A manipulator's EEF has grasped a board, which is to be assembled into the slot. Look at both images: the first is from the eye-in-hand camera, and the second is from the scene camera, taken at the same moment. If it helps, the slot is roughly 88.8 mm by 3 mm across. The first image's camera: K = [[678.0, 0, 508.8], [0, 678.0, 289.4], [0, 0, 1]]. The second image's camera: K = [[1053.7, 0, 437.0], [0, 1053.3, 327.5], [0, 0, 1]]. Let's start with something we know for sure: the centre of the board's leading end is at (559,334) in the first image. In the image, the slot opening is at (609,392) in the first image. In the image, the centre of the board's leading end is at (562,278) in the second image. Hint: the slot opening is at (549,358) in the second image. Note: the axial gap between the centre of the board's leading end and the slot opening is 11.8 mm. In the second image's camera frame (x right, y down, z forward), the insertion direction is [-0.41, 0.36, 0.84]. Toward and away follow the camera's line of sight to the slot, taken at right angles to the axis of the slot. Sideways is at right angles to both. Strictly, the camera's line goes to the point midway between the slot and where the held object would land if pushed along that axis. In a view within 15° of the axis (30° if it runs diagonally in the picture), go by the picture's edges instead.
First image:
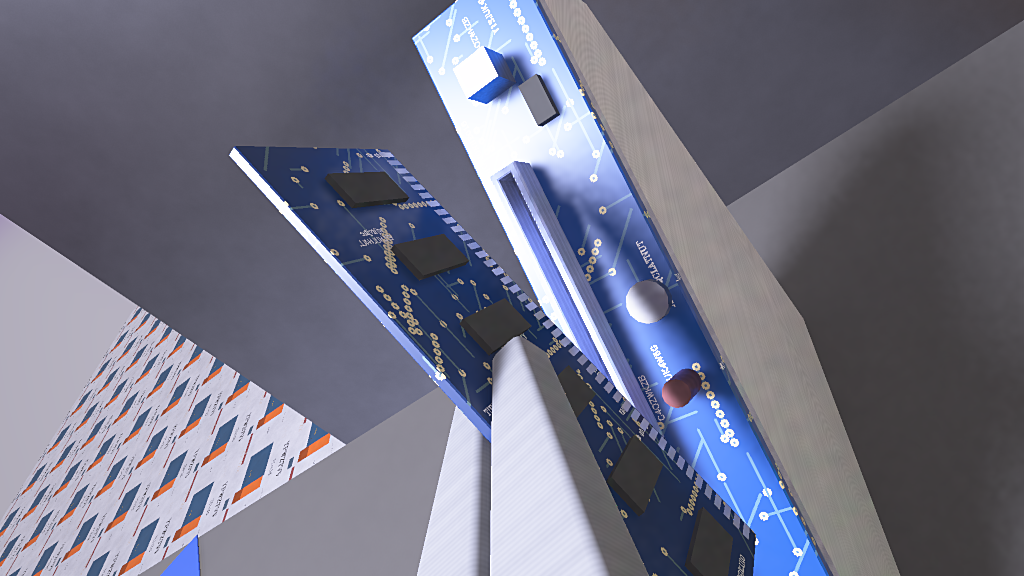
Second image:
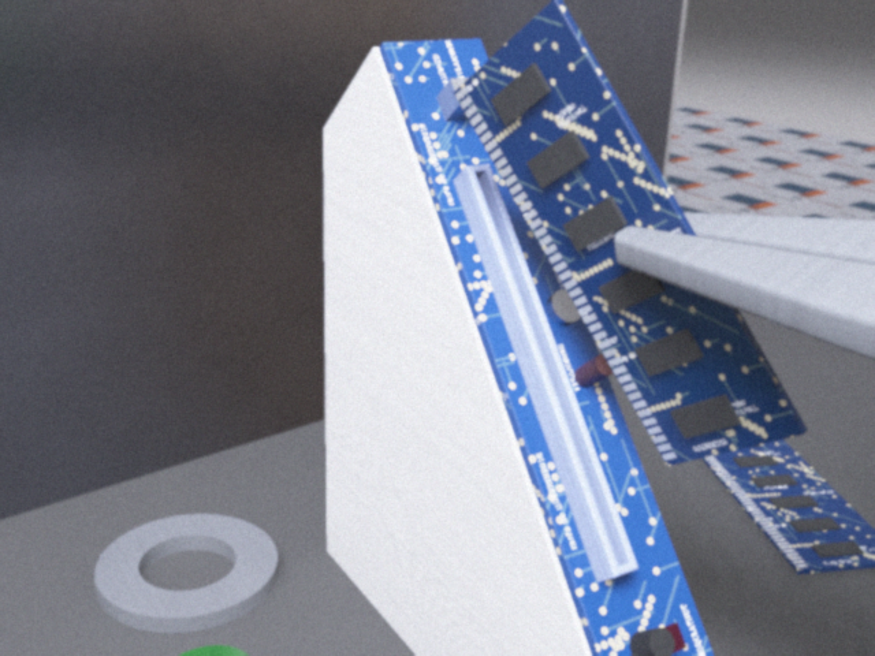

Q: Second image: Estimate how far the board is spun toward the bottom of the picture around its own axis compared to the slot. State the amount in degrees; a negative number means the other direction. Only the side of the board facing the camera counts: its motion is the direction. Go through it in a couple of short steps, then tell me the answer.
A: Across its leading end, its midline runs from (460,100) to (664,455)
Matched to the slot, that would run from (506,90) to (622,477)
So it's rolled about 17° toward the bottom of the picture
Answer: 17

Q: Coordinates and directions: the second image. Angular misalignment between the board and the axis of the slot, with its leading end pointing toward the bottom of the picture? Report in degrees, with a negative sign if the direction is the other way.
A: -7

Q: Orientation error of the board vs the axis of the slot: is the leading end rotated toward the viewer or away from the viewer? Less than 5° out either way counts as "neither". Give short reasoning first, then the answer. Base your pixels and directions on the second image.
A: If it were straight, the board would be seen about 40° from end-on
It's seen about 40° from end-on
Its tail end leans 40 - 40 = 0°
Answer: neither

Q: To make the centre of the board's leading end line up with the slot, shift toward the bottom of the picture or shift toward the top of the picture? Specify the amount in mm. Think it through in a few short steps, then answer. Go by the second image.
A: Leading end at (562,278), slot at (549,358)
Gap along the axis ≈ 11.8 mm
Pushed straight in, it lands at (534,300)
Its miss has a component of 55.6 px toward the top of the picture
Scale that way ≈ 4.75 px/mm
Offset = 55.6 / 4.75 = 11.7 mm
Answer: 11.7 mm down
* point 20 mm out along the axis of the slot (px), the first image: (567,422)
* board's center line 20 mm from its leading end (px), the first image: (515,368)
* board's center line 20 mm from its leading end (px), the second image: (623,246)
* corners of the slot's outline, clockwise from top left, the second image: (476,174), (487,173), (629,558), (617,562)
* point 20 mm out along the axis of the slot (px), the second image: (600,323)
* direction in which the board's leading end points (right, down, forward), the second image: [-0.47, 0.26, 0.84]
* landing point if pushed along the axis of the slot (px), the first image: (584,323)
